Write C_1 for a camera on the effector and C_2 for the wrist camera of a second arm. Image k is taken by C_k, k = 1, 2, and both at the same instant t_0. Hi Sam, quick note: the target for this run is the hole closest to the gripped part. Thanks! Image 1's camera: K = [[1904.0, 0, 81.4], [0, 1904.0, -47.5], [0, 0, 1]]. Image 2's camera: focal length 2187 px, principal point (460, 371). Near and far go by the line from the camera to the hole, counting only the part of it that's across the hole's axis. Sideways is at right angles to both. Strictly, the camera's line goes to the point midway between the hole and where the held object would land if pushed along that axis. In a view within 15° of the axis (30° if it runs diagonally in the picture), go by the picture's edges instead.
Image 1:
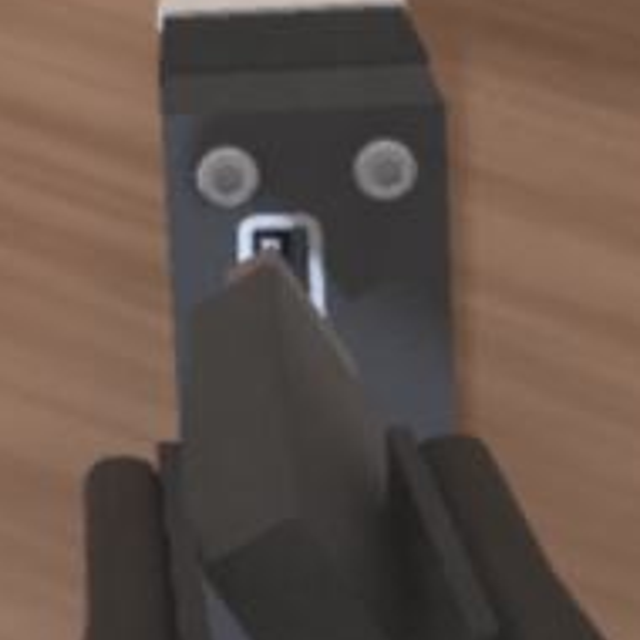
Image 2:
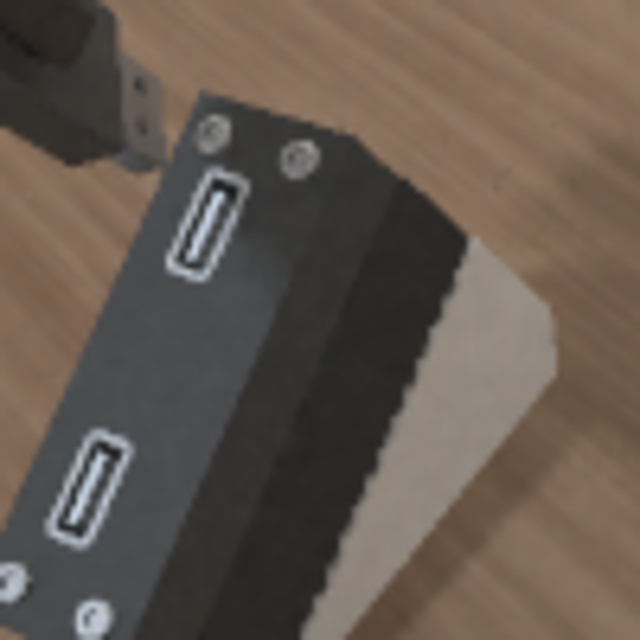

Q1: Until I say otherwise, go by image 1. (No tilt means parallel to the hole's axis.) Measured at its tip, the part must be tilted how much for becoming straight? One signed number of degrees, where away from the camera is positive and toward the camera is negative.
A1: +2°
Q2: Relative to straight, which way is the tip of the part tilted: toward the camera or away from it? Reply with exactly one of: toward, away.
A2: toward
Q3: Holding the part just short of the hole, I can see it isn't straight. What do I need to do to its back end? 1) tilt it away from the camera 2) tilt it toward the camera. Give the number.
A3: 2
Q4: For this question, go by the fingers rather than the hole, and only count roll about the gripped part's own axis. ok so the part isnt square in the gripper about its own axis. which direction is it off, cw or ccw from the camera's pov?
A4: ccw
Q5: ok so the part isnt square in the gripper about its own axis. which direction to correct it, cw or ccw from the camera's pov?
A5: cw
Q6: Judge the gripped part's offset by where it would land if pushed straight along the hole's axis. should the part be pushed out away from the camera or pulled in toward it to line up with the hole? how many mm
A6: pushed out away from the camera, 5.4 mm
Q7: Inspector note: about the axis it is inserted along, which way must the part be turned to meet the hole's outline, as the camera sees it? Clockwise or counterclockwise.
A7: clockwise
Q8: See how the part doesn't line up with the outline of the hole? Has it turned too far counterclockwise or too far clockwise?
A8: counterclockwise
